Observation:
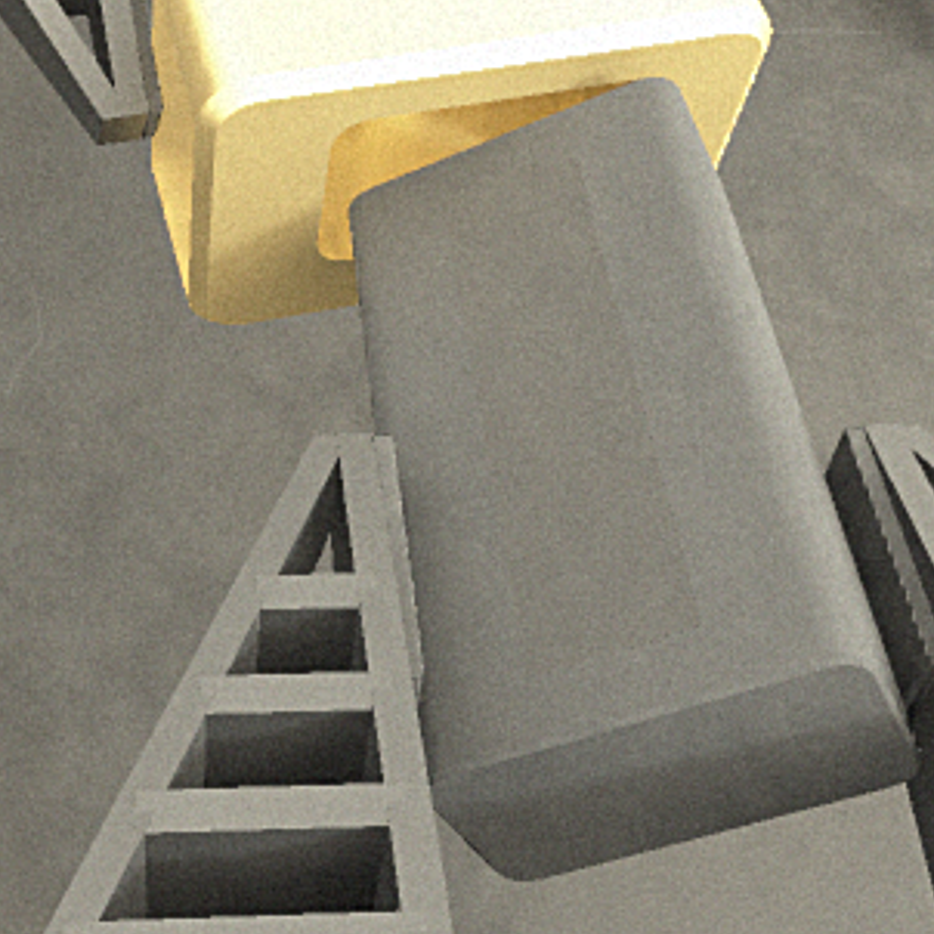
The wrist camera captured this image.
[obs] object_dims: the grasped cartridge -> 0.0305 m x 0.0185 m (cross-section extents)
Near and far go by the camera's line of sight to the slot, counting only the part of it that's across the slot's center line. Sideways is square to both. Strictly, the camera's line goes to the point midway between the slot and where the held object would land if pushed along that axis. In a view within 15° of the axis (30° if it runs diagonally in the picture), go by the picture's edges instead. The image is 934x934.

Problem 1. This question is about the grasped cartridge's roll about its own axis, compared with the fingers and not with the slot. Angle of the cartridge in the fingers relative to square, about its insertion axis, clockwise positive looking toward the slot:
-29°
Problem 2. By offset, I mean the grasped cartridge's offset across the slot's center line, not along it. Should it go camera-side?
Yes.
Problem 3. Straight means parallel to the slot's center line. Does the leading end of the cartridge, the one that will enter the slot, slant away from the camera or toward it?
away
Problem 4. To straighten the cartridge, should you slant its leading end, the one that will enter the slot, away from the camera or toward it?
toward
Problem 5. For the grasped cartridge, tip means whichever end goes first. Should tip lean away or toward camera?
toward
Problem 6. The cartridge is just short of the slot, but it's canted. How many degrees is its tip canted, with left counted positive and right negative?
-7°
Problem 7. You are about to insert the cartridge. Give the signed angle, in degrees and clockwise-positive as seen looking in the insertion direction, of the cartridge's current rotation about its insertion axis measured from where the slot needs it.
-29°
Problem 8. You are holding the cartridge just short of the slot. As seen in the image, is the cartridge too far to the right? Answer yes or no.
Yes
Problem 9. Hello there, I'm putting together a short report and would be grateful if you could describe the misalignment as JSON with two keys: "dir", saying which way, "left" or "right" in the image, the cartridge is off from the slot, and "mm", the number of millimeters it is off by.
{"dir": "right", "mm": 2}
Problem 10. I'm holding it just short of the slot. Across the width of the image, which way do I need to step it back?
To the left.
